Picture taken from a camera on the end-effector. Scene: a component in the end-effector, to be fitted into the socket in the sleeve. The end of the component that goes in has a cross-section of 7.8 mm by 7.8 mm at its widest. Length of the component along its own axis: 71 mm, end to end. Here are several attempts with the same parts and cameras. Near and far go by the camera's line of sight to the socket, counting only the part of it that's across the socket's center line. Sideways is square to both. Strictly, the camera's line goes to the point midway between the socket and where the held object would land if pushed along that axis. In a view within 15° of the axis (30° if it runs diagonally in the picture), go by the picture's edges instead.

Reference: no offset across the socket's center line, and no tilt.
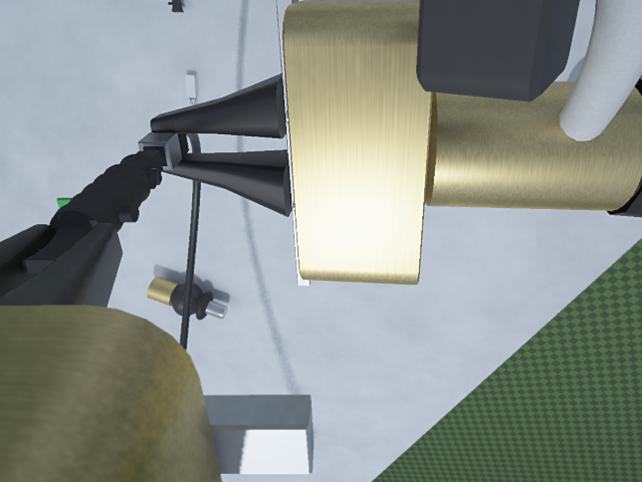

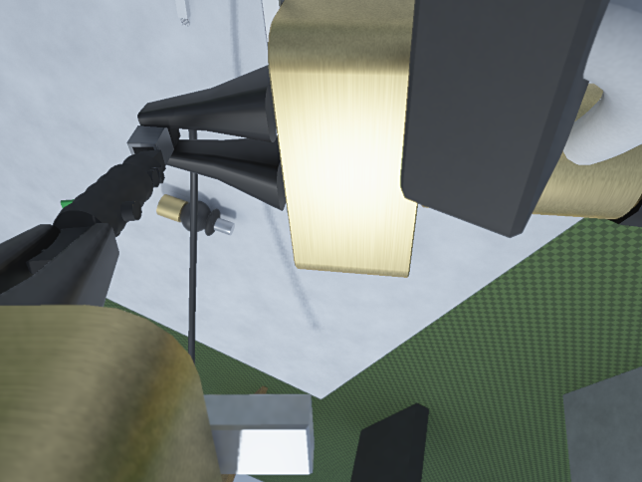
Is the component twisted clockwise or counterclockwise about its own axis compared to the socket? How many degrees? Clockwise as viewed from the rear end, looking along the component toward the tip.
Counterclockwise, 3°
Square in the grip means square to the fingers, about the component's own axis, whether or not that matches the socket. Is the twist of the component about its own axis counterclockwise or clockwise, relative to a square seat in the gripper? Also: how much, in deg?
Counterclockwise, 3°
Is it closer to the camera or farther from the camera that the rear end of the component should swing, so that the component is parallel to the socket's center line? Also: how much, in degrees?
Farther, 13°
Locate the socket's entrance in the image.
(145, 155)
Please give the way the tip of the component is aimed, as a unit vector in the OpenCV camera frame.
[0.02, -0.45, 0.89]

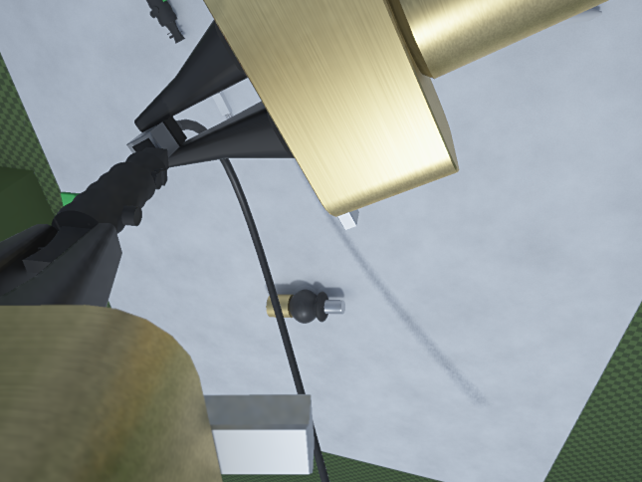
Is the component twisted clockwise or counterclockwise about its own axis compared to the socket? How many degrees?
Clockwise, 32°
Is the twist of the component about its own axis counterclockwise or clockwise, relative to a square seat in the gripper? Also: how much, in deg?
Clockwise, 6°
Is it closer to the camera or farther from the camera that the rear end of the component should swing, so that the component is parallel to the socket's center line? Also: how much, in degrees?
0°
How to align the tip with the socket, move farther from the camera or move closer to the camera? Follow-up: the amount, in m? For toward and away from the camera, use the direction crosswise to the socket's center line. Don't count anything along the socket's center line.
Farther, 0.0022 m
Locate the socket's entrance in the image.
(146, 151)
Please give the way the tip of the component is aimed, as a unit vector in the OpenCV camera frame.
[0.07, -0.47, 0.88]

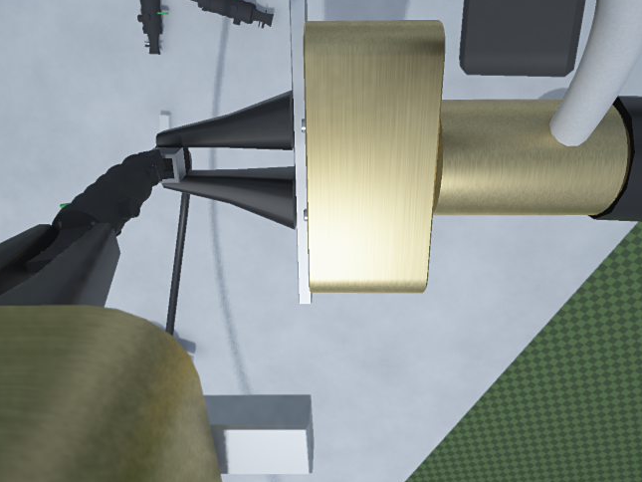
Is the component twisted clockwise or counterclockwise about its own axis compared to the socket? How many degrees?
Counterclockwise, 10°
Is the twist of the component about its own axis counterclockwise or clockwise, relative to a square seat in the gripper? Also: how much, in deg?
Counterclockwise, 9°
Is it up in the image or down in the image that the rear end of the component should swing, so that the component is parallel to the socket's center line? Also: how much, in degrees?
Up, 7°
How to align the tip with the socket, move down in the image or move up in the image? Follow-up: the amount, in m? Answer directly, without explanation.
Down, 0.0038 m
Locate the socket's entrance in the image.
(162, 168)
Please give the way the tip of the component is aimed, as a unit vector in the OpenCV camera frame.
[0.02, -0.45, 0.89]

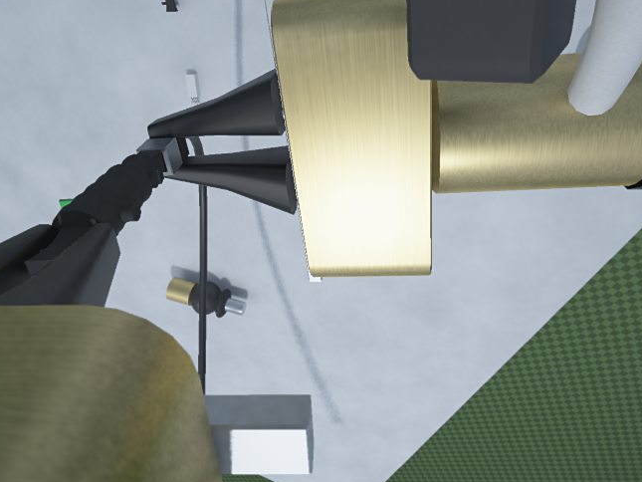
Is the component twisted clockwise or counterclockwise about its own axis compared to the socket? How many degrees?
Clockwise, 2°
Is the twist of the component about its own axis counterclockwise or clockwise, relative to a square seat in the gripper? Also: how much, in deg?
Counterclockwise, 2°
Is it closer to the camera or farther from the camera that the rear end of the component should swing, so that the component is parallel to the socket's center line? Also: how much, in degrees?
Farther, 1°
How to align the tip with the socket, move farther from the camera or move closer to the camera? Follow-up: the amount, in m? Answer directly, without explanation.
Farther, 0.0008 m
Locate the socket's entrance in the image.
(154, 163)
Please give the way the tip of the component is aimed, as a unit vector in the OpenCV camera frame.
[0.02, -0.45, 0.89]

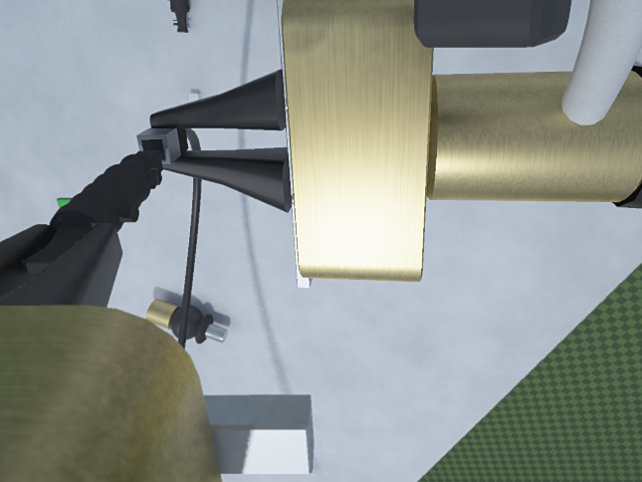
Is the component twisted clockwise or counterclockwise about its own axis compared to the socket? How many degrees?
0°
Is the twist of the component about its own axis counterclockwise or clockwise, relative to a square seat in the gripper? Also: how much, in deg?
0°
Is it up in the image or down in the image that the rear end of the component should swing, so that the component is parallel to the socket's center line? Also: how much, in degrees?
Up, 4°
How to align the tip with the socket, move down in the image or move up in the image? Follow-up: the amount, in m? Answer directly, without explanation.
Up, 0.0030 m
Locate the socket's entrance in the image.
(153, 150)
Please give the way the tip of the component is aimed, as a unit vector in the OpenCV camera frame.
[0.02, -0.45, 0.89]

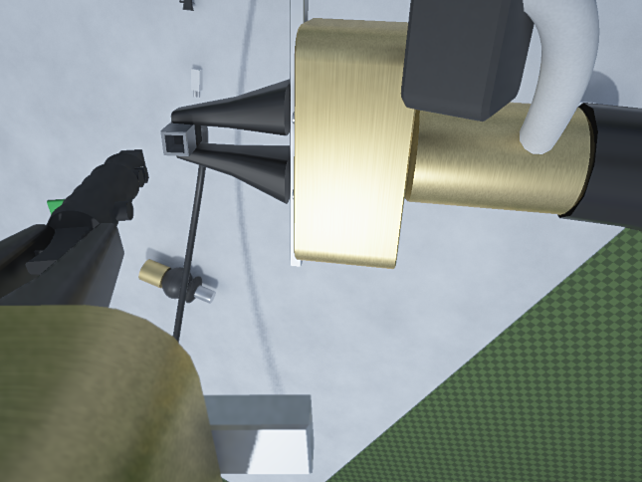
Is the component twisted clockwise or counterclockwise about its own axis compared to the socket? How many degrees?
Counterclockwise, 4°
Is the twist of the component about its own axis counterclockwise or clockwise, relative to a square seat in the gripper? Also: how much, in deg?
0°
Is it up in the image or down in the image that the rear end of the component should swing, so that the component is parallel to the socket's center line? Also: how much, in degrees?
0°
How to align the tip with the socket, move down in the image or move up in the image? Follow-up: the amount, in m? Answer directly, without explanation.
Down, 0.0047 m
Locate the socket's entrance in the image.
(174, 144)
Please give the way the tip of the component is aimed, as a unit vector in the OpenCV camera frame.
[-0.08, -0.45, 0.89]

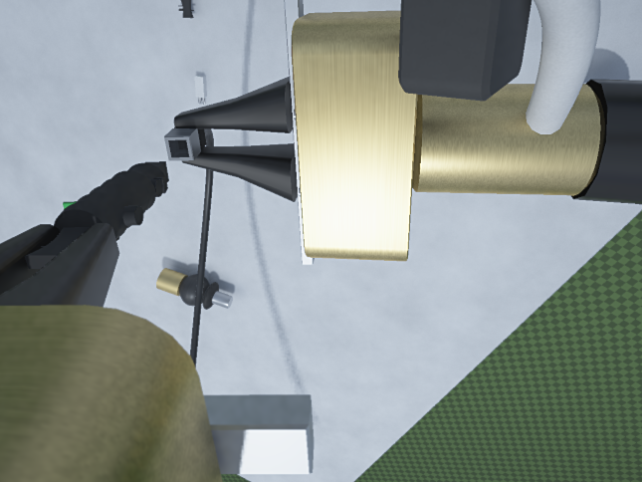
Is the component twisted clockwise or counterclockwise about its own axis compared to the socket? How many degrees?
0°
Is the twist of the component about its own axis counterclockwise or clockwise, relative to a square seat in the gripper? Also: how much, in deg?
0°
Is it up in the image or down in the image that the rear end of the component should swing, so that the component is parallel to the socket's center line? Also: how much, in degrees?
Down, 5°
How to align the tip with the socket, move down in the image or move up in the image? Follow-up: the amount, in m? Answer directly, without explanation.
Down, 0.0018 m
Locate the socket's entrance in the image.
(178, 148)
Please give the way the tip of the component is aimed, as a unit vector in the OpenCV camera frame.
[0.04, -0.38, 0.93]
